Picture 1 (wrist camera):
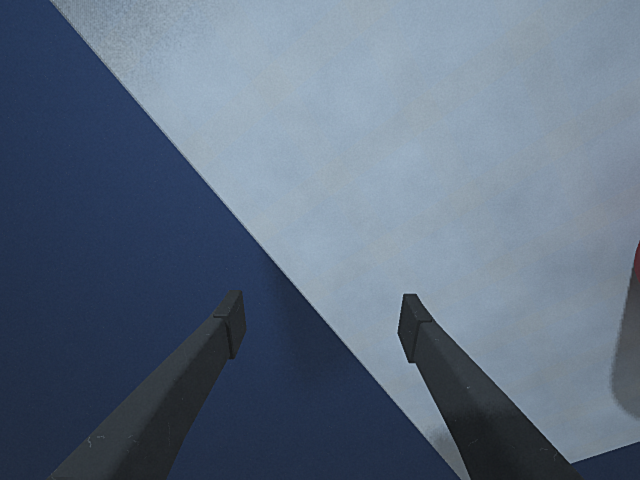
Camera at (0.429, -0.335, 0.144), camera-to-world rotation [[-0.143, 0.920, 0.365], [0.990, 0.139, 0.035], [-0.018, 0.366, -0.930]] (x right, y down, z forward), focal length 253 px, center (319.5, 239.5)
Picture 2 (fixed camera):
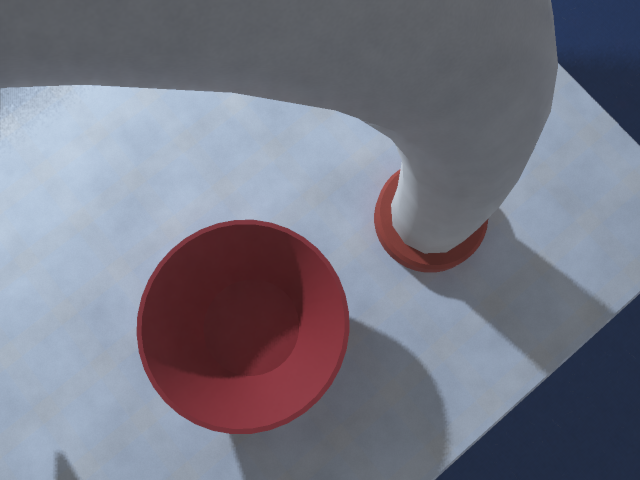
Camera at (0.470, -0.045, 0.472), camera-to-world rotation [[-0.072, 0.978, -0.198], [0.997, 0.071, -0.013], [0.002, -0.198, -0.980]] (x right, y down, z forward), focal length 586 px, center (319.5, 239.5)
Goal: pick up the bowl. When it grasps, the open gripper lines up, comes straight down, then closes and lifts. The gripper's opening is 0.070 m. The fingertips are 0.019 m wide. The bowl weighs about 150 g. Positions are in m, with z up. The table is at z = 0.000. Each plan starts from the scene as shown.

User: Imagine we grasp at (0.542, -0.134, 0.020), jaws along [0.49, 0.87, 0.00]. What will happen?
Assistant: The fingers miss it, and close on air.

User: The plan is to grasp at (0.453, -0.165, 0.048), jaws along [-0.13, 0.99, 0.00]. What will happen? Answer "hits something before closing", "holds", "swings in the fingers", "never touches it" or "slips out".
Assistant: swings in the fingers
